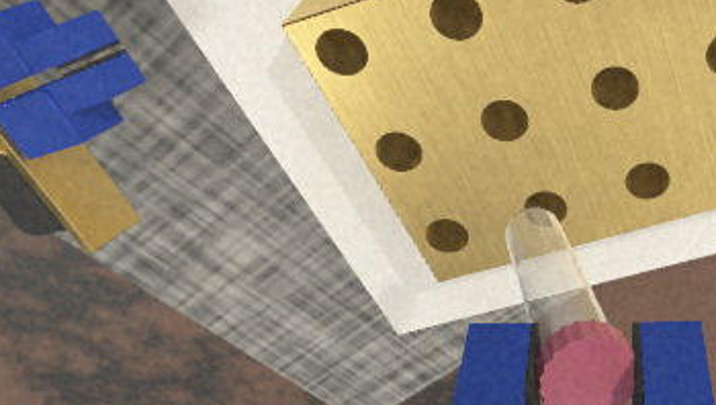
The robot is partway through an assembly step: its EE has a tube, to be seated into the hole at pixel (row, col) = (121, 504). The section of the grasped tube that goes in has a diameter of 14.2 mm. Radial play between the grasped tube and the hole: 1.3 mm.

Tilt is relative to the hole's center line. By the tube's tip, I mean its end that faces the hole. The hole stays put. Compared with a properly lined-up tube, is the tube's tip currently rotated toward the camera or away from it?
The tip is rotated 17° away from the camera.
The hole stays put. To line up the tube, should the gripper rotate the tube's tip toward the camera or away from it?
Rotate the tip 17° toward the camera.
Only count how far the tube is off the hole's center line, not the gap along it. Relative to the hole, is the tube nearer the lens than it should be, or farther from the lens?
Nearer
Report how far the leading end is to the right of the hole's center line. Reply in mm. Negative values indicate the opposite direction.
12.5
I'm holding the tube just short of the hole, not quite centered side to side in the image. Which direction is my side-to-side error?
Rightward.
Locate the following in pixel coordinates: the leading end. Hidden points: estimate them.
(532, 232)
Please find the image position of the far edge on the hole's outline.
(502, 141)
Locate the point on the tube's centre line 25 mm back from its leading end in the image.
(549, 276)
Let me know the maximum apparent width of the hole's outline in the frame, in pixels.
49
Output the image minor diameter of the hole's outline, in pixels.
41
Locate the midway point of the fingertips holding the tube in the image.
(586, 349)
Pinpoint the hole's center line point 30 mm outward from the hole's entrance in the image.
(496, 168)
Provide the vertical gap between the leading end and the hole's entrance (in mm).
78.6
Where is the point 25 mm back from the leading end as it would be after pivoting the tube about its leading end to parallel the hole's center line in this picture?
(526, 301)
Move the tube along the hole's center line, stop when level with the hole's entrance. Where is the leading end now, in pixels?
(546, 89)
